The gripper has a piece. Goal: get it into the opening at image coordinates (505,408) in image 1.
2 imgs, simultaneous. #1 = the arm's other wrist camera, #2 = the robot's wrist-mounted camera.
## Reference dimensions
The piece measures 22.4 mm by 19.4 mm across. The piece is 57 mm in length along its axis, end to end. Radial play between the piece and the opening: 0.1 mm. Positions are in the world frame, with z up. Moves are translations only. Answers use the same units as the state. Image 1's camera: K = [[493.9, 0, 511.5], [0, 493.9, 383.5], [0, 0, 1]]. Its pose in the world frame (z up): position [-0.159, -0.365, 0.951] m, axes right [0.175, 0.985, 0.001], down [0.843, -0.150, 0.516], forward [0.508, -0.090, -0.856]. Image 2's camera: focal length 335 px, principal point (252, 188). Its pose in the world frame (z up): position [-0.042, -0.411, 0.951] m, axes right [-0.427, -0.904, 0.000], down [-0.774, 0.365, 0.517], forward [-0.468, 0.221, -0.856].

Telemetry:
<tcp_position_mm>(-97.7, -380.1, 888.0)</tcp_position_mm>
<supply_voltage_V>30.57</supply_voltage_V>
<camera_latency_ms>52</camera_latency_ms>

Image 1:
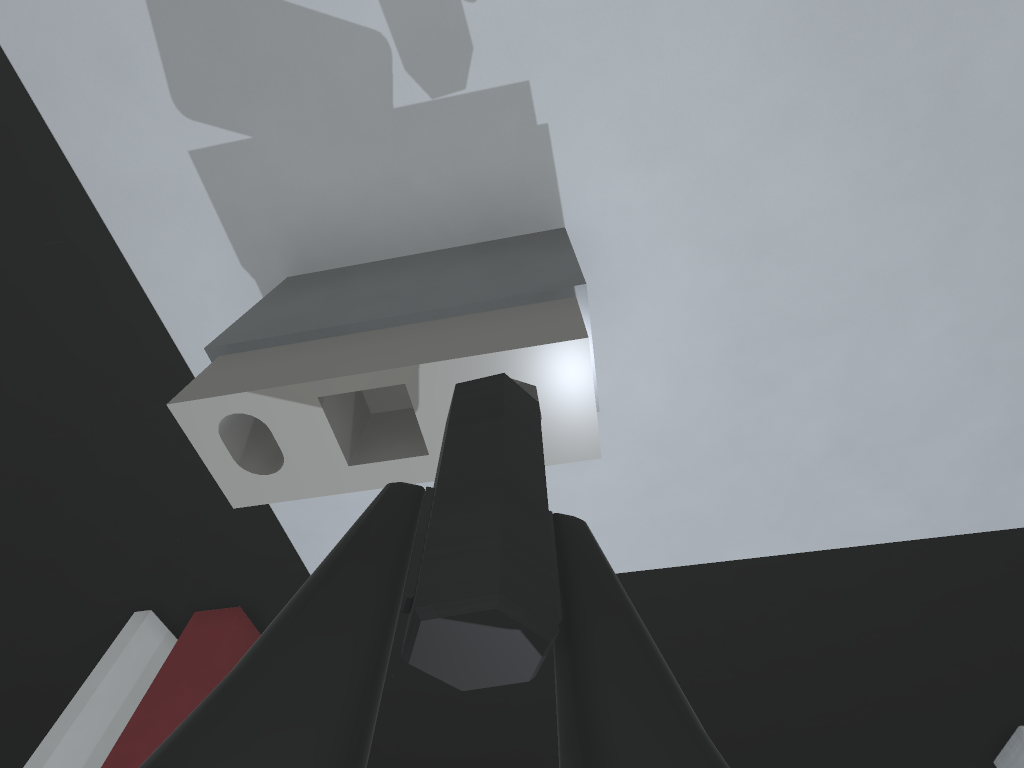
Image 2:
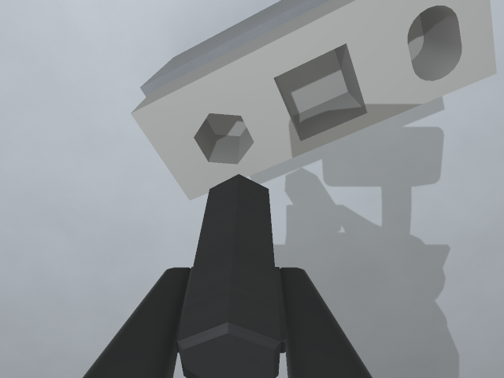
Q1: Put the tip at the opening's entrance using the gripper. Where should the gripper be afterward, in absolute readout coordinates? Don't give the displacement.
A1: (-83.2, -380.0, 865.8)
